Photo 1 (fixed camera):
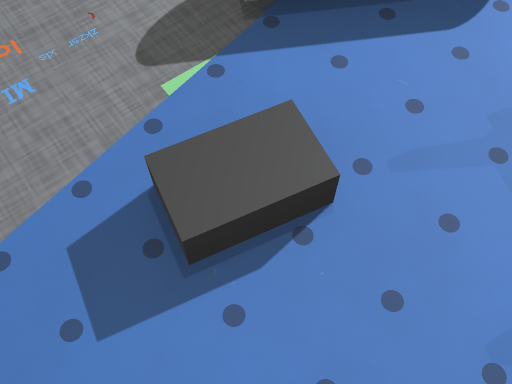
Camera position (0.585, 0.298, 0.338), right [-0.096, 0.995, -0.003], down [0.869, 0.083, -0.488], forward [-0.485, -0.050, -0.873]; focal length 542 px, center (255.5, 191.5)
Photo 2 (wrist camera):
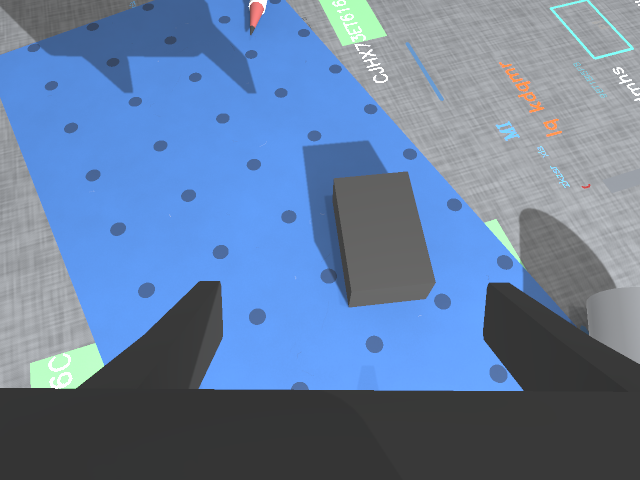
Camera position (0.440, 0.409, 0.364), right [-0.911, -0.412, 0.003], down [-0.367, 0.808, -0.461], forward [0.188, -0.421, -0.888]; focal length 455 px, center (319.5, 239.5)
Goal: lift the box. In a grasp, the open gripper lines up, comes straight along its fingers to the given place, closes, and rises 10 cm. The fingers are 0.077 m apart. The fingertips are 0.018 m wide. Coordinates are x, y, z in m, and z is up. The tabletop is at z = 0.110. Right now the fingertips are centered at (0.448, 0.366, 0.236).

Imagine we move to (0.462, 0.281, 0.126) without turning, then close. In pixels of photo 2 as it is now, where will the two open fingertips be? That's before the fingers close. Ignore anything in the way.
(308, 235) and (438, 236)

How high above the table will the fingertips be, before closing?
0.016 m

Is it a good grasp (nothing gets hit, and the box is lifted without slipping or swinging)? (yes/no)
yes

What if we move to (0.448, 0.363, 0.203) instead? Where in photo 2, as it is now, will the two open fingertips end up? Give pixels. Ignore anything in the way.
(243, 330) and (457, 332)

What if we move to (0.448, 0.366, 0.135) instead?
(260, 375) and (417, 376)
